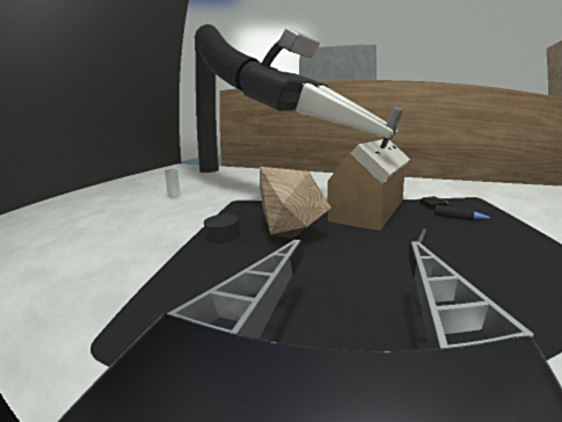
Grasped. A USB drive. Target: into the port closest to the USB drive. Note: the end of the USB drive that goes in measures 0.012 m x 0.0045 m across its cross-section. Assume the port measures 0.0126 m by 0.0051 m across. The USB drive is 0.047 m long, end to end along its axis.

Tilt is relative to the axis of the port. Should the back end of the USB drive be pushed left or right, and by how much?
Right, 17.6°
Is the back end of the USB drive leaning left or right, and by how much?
Left, 17.6°
